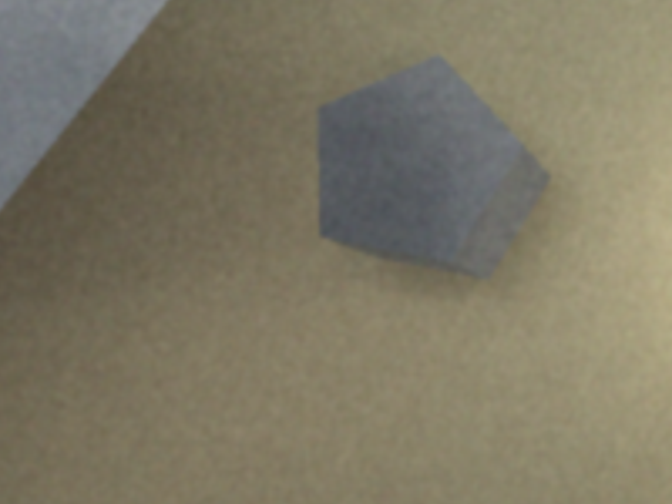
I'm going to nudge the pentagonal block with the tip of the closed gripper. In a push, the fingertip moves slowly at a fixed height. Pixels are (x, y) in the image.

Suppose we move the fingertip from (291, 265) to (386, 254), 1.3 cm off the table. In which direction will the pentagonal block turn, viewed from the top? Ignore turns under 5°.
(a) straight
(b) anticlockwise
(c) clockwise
b
